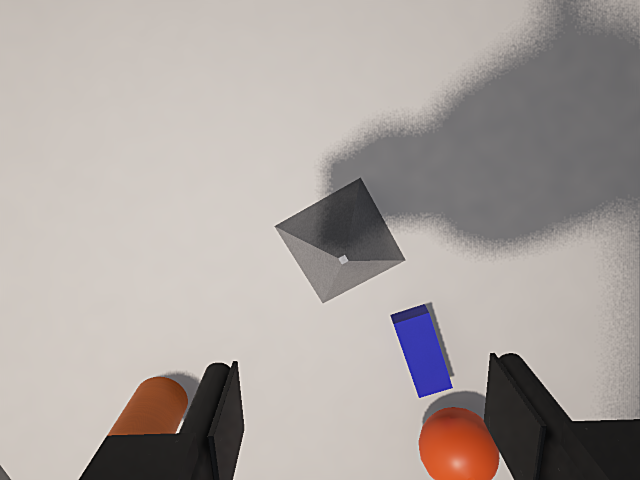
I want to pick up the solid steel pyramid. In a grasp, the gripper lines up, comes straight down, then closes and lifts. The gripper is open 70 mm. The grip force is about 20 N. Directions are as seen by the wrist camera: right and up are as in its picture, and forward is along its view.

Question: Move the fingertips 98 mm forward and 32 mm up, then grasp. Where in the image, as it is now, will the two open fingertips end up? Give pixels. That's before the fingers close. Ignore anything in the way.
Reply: [276, 264] and [412, 260]

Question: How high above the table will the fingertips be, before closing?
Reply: 32 mm

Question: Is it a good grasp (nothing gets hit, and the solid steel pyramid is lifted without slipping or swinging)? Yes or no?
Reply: No
